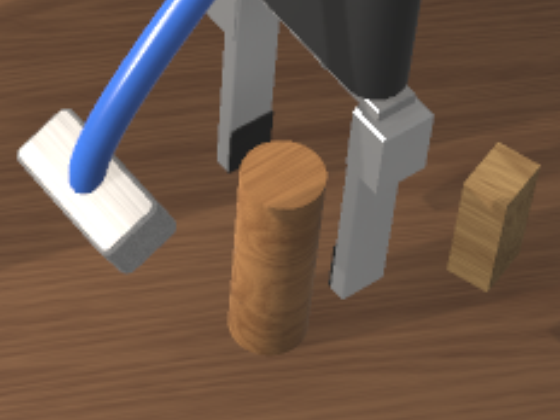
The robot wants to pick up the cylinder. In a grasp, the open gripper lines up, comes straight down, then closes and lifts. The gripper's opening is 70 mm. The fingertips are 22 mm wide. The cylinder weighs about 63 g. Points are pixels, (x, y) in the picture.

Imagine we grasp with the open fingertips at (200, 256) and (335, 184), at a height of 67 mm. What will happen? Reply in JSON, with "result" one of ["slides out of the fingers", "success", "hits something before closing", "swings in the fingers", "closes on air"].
{"result": "success"}
